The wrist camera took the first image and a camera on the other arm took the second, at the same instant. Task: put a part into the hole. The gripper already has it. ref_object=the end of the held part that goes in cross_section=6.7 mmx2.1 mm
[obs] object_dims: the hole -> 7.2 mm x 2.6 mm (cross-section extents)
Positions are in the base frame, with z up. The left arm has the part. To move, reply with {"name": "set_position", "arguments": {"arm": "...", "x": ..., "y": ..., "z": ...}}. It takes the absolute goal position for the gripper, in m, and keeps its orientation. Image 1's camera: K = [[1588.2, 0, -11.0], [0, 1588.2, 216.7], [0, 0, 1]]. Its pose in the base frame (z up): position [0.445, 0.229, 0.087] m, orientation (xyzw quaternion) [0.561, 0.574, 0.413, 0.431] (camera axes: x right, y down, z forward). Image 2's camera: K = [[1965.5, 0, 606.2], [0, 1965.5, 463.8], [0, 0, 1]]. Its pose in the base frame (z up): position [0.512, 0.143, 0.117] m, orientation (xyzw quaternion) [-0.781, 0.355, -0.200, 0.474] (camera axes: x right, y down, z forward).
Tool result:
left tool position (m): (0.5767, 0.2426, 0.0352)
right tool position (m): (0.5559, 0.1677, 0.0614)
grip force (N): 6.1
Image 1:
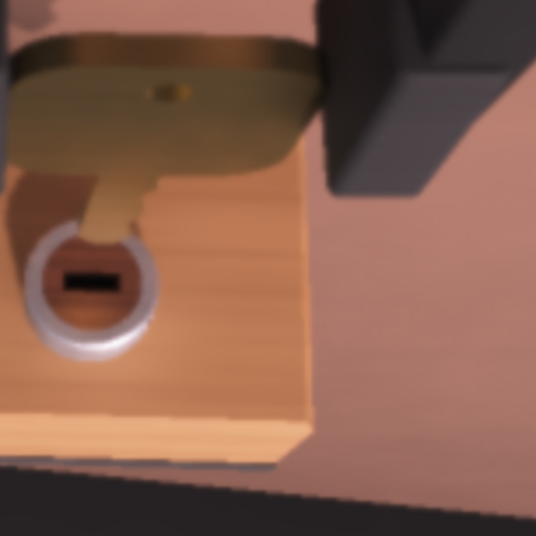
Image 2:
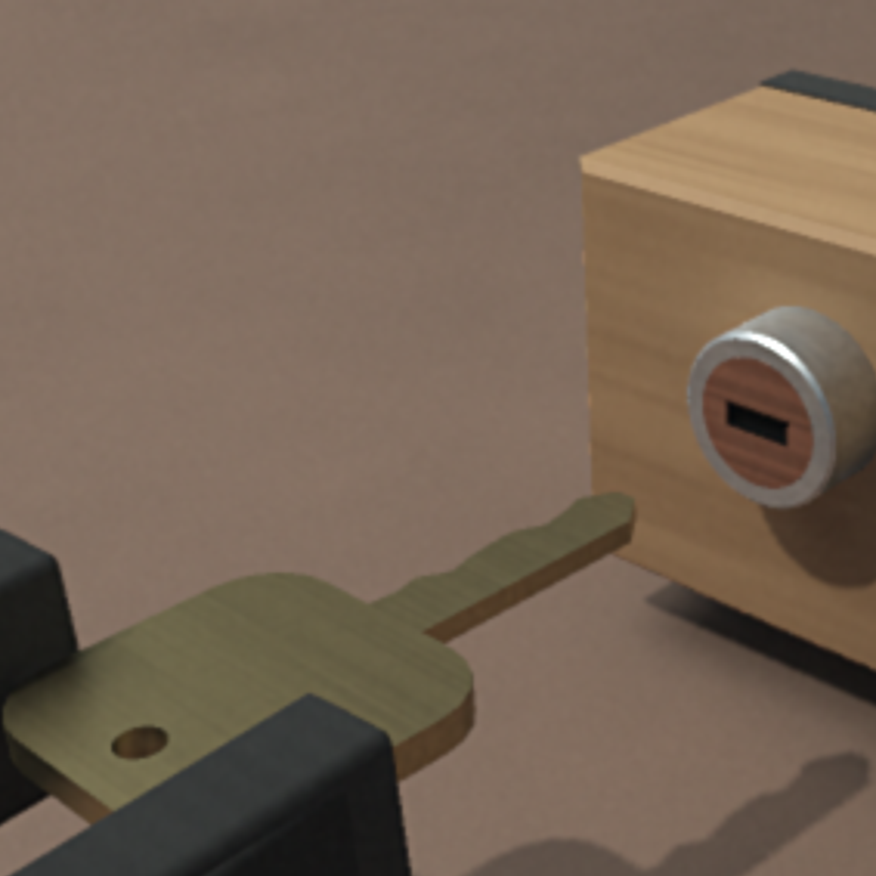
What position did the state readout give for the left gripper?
(0.5767, 0.2426, 0.0352)
